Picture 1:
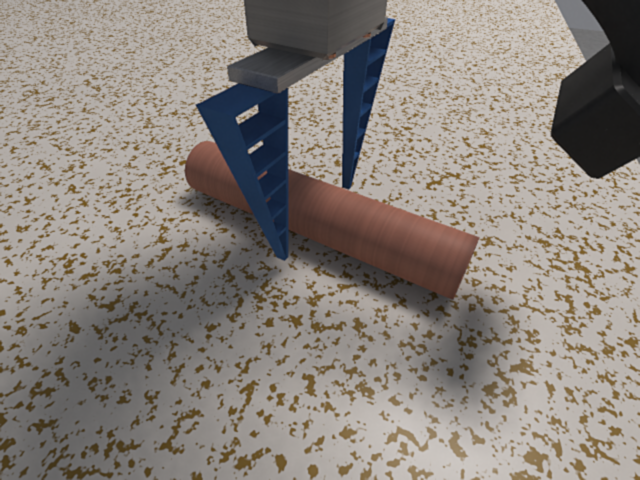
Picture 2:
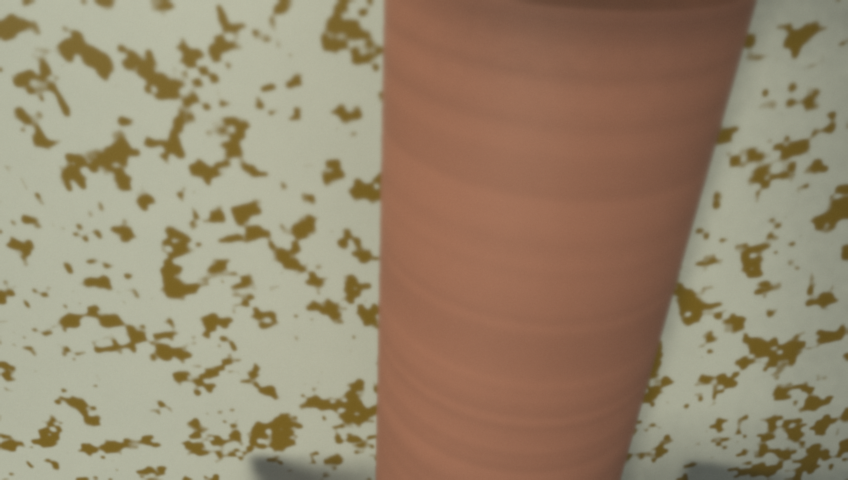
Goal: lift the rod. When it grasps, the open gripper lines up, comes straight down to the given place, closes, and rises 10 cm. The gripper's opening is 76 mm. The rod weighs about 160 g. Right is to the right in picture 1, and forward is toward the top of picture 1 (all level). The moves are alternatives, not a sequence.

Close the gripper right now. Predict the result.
It's held firmly, and lifts cleanly.

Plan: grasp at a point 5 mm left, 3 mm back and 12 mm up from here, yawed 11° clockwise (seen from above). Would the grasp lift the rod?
Yes

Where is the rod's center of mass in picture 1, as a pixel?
(316, 209)

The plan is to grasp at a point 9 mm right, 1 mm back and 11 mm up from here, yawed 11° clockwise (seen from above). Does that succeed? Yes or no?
Yes

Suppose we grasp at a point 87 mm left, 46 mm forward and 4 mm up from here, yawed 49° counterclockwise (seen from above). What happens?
A finger catches its edge, and pushes it aside.

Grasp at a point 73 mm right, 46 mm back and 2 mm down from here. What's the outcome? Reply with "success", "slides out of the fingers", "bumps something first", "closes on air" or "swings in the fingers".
success
